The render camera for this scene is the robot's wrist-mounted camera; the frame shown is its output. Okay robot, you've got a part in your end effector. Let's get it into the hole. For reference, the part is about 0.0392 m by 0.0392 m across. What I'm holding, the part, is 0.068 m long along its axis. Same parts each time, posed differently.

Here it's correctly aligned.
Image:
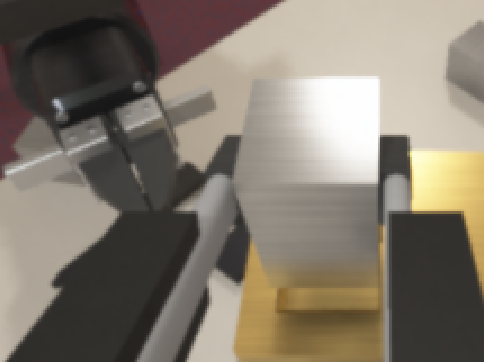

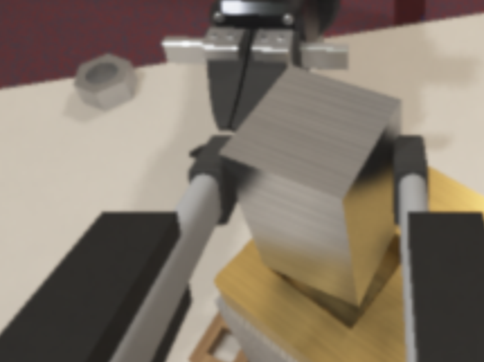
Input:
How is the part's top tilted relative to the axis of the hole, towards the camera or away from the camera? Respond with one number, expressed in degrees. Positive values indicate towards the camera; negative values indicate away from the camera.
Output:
-1
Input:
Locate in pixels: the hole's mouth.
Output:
[342, 256]
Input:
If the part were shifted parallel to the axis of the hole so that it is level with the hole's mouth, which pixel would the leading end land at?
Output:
[336, 252]

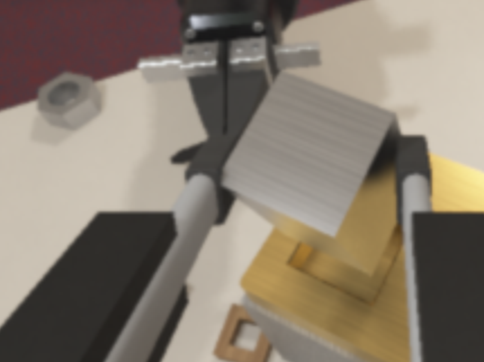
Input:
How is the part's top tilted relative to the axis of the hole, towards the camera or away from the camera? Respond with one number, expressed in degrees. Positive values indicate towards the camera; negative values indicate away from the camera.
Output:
10
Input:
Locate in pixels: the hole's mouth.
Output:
[351, 242]
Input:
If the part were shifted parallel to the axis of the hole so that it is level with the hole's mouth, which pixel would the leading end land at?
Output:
[354, 237]

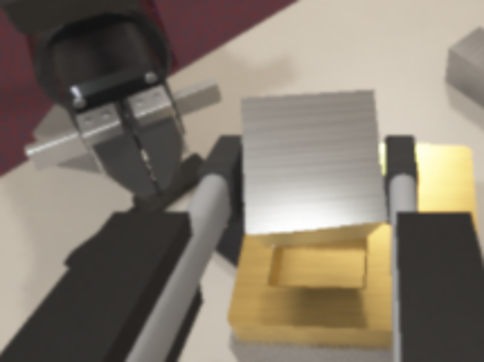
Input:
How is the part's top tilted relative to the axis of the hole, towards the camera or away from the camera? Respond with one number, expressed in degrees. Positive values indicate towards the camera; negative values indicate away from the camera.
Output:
26
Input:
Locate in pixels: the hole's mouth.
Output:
[321, 243]
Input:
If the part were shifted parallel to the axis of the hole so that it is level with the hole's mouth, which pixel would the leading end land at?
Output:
[320, 235]

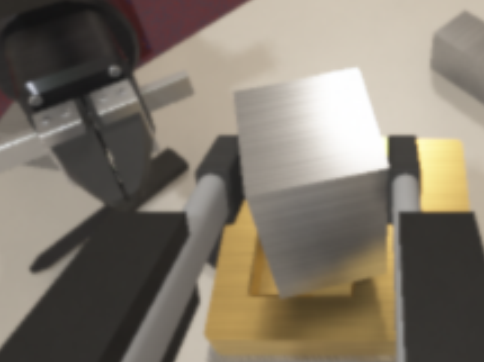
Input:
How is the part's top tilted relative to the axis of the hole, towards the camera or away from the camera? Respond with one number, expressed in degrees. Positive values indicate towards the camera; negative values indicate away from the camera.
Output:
-1
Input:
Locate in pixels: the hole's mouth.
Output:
[305, 247]
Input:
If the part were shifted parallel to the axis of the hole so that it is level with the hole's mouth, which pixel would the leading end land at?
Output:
[327, 258]

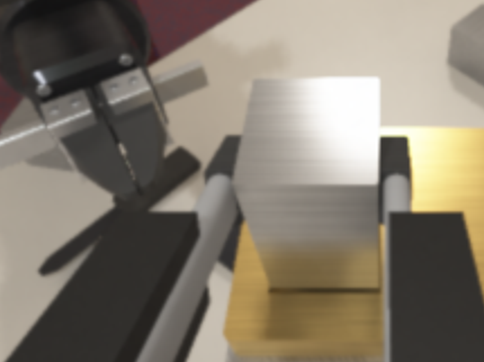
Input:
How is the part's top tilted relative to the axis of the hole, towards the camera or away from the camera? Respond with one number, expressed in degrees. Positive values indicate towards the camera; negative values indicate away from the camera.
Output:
0
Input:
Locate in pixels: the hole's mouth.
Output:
[328, 241]
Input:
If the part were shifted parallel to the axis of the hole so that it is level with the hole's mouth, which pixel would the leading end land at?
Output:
[328, 241]
